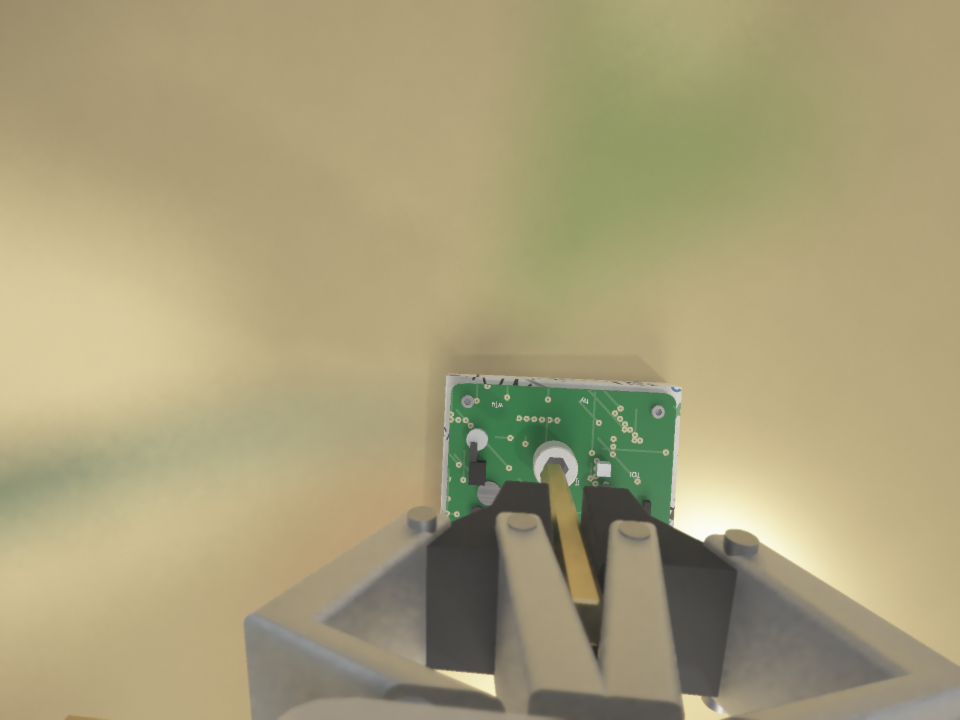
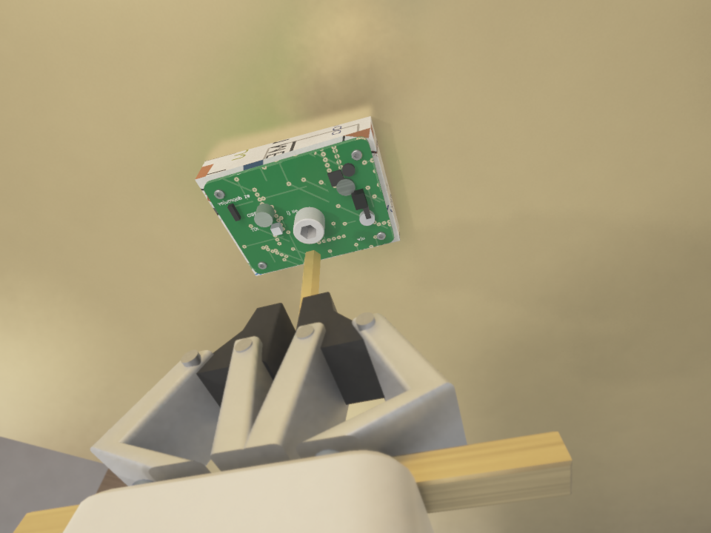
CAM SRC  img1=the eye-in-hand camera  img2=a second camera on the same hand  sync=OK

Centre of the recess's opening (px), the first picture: (555, 468)
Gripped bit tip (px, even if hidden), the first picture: (552, 474)
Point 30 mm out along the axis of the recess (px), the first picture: (563, 500)
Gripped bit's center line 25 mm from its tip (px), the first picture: (559, 504)
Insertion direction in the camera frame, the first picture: [0.09, -0.04, 1.00]
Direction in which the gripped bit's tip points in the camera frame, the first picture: [0.09, -0.04, 1.00]
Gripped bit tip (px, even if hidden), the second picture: (312, 256)
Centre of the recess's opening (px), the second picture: (308, 232)
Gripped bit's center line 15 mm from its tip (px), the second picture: (310, 282)
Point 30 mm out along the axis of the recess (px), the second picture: (303, 282)
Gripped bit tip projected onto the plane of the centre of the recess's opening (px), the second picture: (314, 234)
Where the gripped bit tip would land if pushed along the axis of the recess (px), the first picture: (549, 461)
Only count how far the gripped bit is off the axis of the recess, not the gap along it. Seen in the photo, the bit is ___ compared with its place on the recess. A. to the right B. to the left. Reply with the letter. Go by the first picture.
B
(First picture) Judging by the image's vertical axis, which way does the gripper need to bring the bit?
Down
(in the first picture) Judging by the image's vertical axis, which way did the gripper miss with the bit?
Up
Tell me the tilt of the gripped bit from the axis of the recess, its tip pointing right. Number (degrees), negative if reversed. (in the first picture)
0
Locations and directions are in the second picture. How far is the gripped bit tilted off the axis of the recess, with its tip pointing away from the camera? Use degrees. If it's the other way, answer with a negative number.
0
